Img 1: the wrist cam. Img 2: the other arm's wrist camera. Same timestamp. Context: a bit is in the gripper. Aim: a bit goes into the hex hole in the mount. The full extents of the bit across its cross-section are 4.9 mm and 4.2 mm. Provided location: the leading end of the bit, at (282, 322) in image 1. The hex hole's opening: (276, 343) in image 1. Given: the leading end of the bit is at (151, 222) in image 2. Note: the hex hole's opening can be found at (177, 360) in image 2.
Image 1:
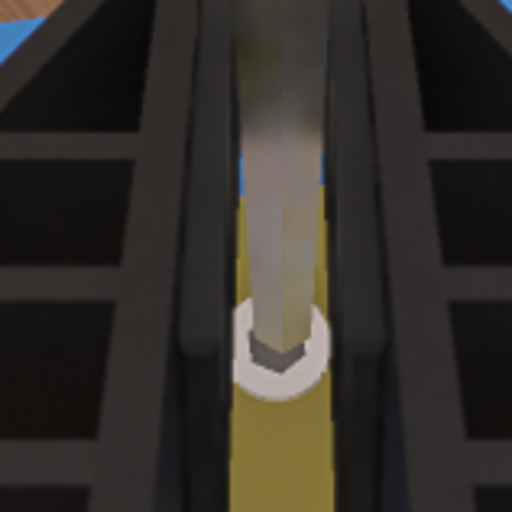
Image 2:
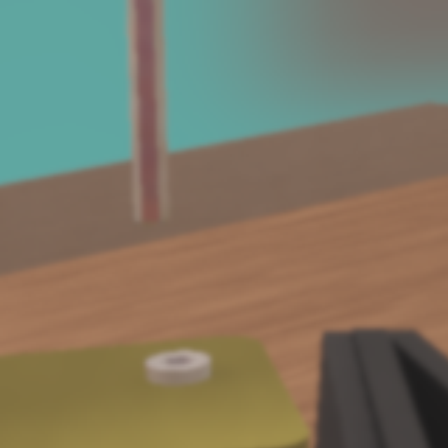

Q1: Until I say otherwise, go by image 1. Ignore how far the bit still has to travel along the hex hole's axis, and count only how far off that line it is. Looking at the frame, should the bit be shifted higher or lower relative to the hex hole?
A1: Higher

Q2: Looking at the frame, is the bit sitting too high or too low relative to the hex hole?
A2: Too low

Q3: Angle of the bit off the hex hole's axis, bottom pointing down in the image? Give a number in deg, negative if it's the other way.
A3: 2.2

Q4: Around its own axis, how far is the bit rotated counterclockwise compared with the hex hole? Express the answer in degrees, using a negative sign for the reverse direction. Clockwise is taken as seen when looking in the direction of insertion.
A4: -8.3

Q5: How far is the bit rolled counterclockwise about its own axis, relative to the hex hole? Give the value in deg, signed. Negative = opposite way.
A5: -8.3
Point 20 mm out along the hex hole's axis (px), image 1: (276, 293)
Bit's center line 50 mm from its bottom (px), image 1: (281, 87)
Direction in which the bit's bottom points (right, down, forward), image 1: [0.00, 0.38, 0.92]
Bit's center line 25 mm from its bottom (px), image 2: (146, 39)
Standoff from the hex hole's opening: 20.4 mm
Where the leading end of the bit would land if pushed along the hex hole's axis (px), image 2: (161, 362)
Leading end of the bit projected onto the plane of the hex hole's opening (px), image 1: (282, 370)
